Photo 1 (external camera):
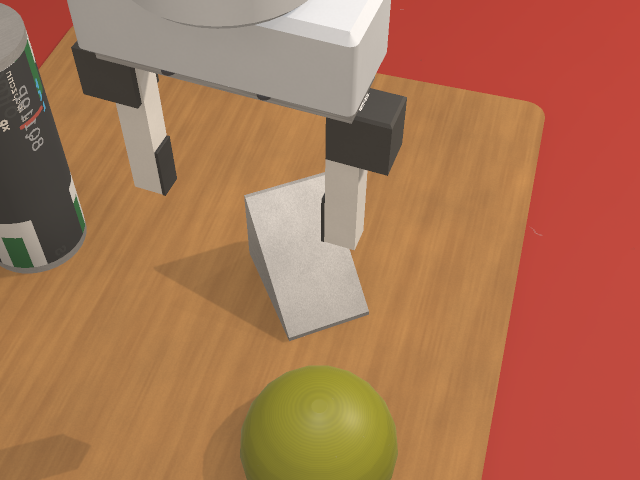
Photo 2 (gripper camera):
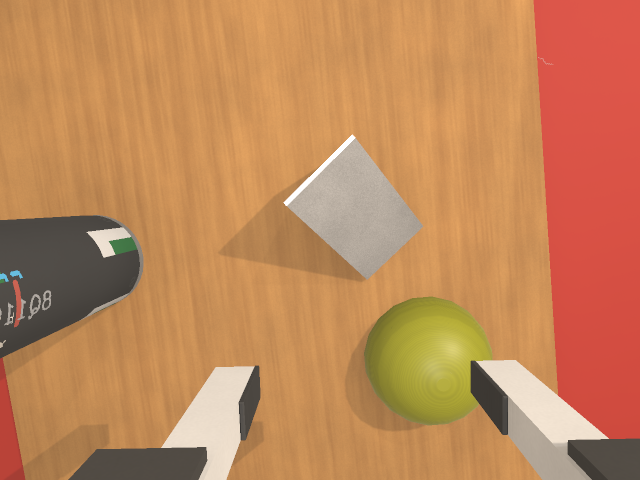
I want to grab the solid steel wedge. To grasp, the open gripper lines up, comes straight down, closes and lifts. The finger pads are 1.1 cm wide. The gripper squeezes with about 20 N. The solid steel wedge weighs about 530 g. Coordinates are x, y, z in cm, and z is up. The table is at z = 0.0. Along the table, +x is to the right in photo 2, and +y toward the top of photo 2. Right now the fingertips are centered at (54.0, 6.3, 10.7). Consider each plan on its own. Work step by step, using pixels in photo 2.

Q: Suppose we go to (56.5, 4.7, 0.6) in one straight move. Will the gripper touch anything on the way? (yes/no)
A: Path of the gripper's tip: (364, 378) to (392, 329)
Height above the table: 10.7 cm to 0.6 cm
After 8.0 cm, a finger hits the dome at (455, 344).
Answer: yes

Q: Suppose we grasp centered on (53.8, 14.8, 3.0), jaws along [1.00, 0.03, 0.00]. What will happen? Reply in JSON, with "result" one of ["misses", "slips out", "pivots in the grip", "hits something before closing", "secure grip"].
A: Open fingertips: (279, 143) and (417, 139)
Their height above the table: 3.0 cm
Way in: clear.
The fingers overlap it by 1.6 cm from their tips.
They meet a corner or a slope.
That's too steep for friction to hold.
Answer: {"result": "slips out"}
